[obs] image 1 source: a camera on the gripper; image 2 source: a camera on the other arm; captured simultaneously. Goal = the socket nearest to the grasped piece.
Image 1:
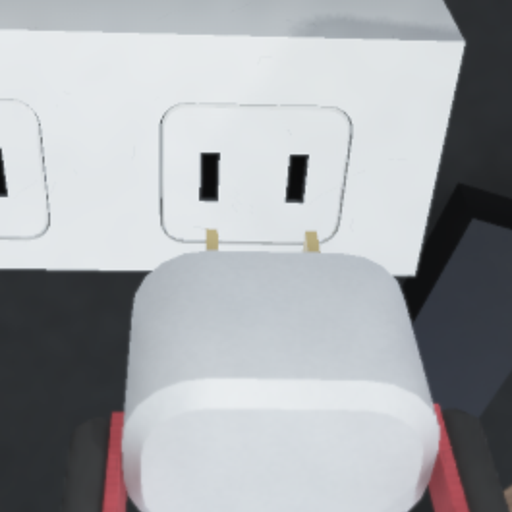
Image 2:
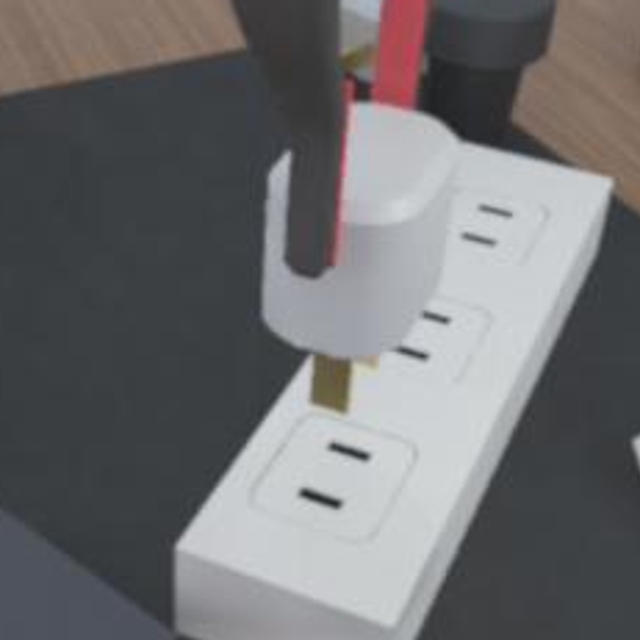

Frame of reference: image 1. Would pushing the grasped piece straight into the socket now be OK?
Yes. It's lined up and straight, so slide it straight in.
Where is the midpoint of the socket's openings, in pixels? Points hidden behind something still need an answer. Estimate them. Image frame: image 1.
(253, 178)
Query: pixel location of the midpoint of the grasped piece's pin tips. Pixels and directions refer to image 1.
(259, 249)
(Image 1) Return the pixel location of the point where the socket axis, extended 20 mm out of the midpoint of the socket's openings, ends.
(260, 253)
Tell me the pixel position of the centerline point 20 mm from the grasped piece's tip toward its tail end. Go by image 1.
(268, 343)
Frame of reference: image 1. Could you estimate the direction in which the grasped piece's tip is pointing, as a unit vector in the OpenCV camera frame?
[-0.01, -0.71, 0.70]
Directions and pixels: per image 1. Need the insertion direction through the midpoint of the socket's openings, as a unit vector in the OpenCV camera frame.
[-0.01, -0.71, 0.70]
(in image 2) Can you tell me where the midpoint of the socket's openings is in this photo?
(335, 474)
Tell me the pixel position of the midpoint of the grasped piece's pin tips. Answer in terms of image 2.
(344, 385)
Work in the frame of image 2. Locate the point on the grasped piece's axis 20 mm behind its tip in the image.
(355, 280)
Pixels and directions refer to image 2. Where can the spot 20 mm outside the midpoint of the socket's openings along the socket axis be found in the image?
(344, 381)
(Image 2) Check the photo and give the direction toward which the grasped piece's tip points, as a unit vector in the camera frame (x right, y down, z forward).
[-0.03, 0.79, 0.61]
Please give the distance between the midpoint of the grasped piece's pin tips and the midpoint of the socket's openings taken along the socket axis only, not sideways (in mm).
19.1 mm
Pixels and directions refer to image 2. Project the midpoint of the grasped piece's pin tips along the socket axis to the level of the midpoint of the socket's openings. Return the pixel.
(335, 474)
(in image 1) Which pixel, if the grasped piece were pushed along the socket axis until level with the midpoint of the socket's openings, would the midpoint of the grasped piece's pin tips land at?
(253, 178)
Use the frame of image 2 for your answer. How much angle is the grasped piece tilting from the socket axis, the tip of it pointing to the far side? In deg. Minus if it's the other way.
0
